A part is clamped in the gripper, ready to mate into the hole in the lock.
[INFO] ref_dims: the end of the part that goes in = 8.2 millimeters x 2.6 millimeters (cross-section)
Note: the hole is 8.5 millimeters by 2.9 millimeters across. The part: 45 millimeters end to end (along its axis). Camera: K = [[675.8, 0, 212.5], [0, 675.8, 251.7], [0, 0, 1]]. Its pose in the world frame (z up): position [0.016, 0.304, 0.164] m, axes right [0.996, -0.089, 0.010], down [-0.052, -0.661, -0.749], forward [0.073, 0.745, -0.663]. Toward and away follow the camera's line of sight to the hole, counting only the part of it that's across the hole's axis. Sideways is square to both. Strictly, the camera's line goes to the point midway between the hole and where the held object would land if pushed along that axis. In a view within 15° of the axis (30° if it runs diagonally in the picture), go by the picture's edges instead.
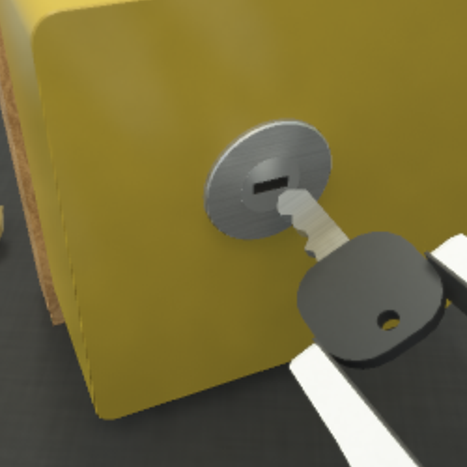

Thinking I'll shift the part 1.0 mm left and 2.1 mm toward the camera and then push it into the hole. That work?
No. Turn the part 28° clockwise, as seen from its back end. Then make that move, and guide it straight in.

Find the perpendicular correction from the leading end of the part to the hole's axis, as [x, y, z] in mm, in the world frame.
[-1.9, -0.6, 1.2]

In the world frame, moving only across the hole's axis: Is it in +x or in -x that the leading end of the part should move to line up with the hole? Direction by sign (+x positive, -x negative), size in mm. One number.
-1.9

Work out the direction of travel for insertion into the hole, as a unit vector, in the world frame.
[-0.30, 0.95, 0.00]

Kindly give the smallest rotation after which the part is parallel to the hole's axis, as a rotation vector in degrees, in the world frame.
[0, 0, 0]
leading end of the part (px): x=285, y=196
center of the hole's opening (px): x=270, y=185
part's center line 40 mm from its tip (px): x=389, y=323
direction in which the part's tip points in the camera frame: [-0.38, -0.62, 0.69]
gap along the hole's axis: 3.4 mm
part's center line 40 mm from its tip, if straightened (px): x=389, y=323
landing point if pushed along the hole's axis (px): x=278, y=187
